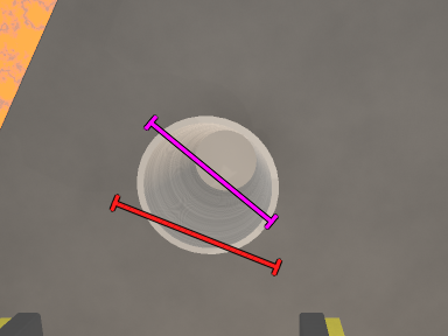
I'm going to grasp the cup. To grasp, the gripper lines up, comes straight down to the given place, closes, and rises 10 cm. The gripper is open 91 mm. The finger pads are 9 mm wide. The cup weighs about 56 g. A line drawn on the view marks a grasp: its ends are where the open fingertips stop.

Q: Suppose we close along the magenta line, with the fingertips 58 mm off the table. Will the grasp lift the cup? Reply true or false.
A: true
